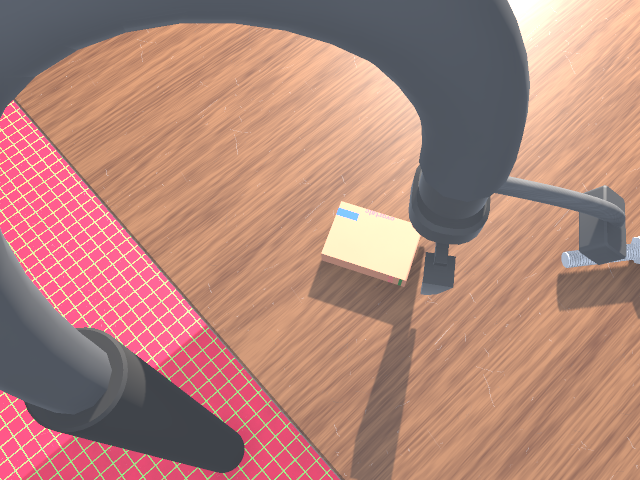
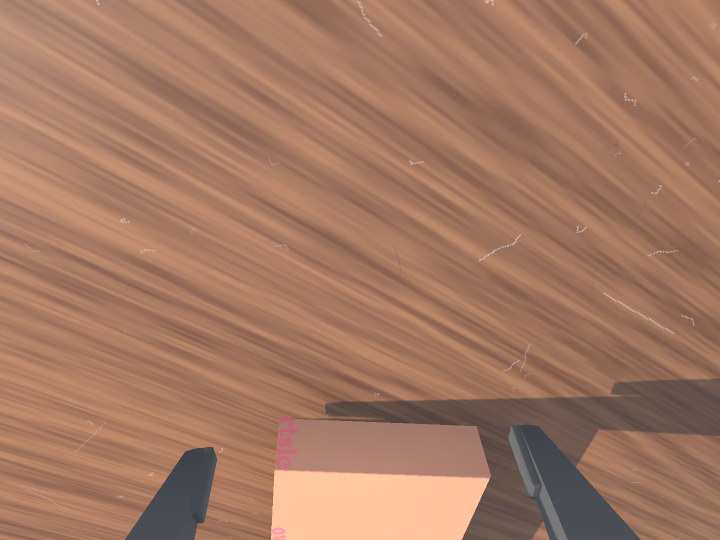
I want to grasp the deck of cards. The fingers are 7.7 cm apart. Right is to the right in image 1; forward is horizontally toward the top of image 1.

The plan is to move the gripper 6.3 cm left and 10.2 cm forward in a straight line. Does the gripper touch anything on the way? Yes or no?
Yes
